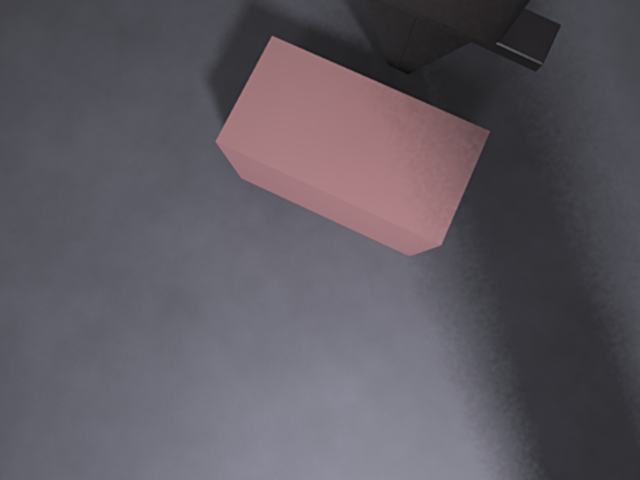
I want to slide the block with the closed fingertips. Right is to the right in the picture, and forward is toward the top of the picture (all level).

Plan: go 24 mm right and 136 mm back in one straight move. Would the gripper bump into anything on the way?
Yes
